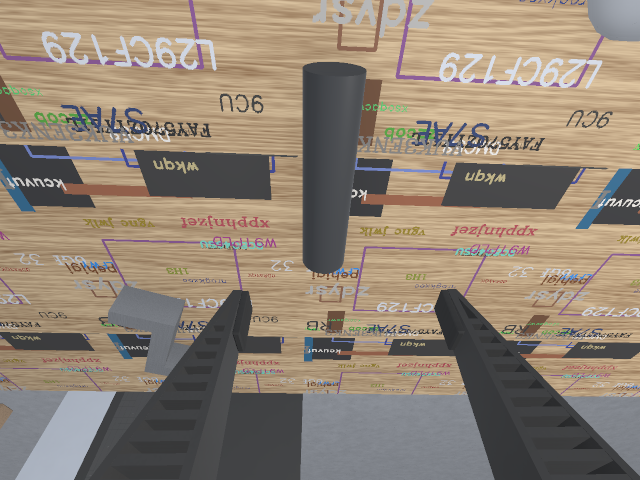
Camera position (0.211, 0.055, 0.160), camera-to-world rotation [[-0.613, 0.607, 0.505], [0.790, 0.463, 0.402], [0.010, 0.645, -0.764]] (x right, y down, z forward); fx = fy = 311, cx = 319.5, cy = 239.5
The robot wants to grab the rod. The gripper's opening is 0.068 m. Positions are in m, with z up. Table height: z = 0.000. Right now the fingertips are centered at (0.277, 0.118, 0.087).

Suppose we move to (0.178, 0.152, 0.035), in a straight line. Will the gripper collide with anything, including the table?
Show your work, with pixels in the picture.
Path of the gripper's tip: (344, 299) to (574, 92)
Height above the table: 0.087 m to 0.035 m
Nothing is in the way.
Answer: No

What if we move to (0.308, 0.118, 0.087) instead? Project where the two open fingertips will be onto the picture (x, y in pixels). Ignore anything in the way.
(212, 338) and (376, 337)

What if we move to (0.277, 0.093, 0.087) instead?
(186, 271) and (390, 270)

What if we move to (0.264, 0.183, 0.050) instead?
(385, 280) and (515, 279)

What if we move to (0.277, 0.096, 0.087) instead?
(193, 276) and (396, 275)

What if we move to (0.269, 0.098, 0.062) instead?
(227, 219) and (402, 219)

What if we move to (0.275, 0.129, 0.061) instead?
(285, 260) and (439, 260)

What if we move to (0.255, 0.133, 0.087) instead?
(319, 285) and (513, 284)
